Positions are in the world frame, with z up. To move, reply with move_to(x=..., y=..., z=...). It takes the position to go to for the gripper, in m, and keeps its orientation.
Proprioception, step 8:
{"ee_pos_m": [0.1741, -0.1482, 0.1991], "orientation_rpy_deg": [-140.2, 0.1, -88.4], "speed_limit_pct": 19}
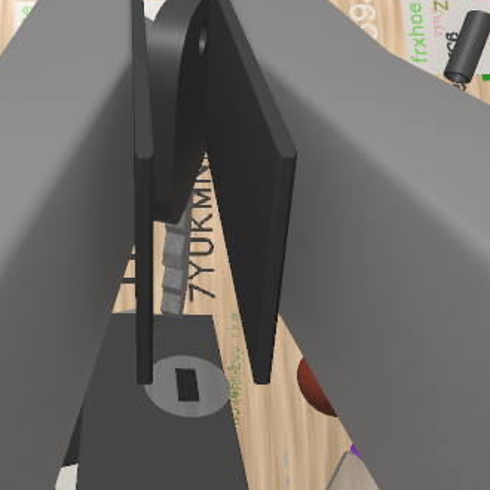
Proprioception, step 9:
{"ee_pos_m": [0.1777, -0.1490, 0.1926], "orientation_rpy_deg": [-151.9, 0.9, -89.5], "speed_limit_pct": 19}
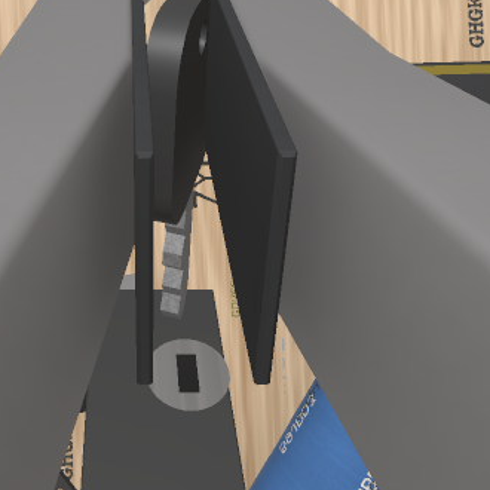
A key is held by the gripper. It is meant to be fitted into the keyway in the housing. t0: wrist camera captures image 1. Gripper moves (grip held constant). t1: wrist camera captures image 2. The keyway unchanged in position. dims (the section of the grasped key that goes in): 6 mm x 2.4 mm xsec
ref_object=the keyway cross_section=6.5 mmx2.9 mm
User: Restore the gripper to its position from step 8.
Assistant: move_to(x=0.1741, y=-0.1482, z=0.1991)
